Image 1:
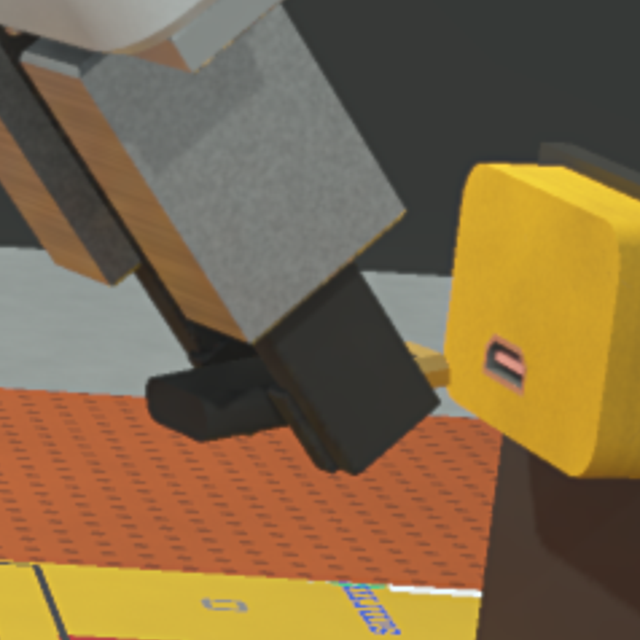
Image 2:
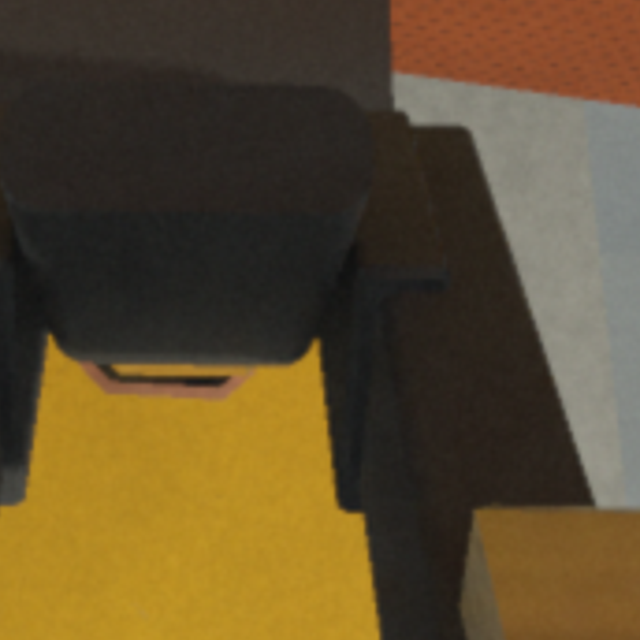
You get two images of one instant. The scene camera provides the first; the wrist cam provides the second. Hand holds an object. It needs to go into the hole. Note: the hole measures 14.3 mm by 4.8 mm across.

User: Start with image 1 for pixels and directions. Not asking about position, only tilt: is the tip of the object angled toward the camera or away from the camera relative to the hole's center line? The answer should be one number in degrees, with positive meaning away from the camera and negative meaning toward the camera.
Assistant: 7.9

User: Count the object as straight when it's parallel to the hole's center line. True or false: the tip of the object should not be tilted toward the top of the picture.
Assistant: True

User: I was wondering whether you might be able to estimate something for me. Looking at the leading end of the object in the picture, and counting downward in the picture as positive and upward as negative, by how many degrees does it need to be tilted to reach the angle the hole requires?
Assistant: +11.2°

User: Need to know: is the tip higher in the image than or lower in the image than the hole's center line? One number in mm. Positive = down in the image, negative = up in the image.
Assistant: 0.2

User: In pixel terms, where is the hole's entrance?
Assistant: [505, 363]

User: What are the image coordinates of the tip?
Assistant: [426, 361]

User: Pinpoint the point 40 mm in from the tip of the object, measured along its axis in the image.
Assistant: [190, 406]

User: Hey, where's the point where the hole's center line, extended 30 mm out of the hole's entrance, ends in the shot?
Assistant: [318, 356]

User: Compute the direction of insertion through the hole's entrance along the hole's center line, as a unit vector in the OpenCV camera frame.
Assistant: [0.97, 0.01, 0.24]

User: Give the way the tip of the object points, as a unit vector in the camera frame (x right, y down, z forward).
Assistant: [0.92, -0.19, 0.35]

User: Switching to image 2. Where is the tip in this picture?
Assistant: [182, 346]

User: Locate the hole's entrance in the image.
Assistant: [166, 355]

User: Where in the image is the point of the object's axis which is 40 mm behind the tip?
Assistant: [185, 162]

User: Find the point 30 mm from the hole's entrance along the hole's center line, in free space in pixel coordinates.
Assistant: [236, 331]

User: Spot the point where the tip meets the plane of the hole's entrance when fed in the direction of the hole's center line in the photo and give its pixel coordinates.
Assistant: [158, 355]

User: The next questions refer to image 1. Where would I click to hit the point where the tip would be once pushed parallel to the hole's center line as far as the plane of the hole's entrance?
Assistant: [507, 364]
